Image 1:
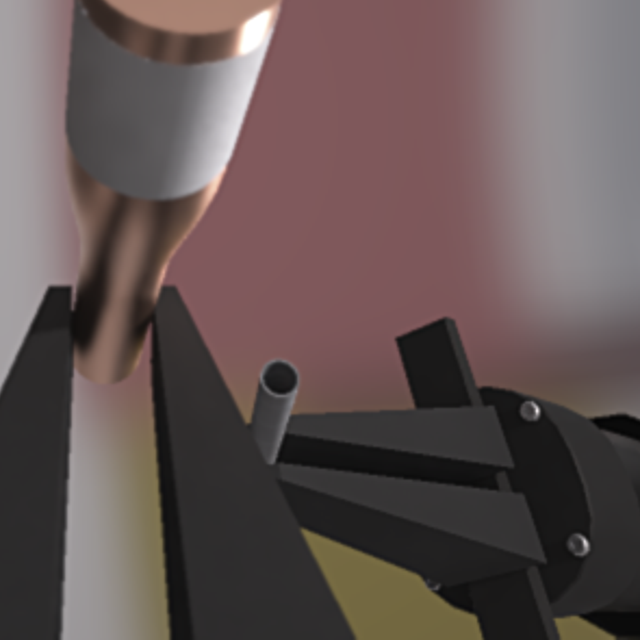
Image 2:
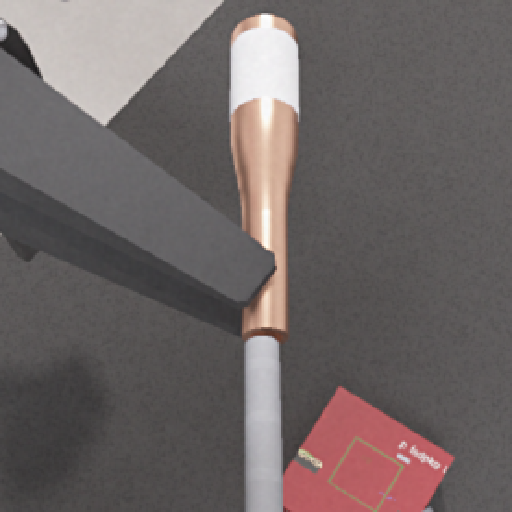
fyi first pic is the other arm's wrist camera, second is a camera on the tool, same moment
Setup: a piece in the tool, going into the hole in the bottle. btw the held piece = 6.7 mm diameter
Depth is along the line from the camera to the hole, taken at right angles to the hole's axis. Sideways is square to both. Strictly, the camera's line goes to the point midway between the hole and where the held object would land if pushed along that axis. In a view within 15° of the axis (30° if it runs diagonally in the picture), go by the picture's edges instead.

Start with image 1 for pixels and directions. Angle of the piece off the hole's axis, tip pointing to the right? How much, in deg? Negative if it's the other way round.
-7
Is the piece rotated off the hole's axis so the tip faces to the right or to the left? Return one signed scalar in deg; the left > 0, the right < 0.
7
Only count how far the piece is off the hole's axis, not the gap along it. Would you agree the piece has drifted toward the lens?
No
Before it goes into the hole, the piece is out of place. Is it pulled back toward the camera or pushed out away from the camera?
Pushed out
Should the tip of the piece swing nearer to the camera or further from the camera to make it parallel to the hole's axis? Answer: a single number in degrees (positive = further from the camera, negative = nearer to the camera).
4
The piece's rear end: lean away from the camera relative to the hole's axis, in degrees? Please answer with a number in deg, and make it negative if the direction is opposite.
4
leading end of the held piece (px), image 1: (280, 378)
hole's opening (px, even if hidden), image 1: (104, 349)
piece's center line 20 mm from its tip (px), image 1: (270, 413)
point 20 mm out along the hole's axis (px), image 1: (95, 393)
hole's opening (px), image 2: (265, 337)
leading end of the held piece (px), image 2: (261, 345)
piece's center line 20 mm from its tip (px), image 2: (263, 438)
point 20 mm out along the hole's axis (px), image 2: (266, 417)
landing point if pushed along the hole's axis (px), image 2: (261, 272)
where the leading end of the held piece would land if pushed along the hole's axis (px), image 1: (302, 342)
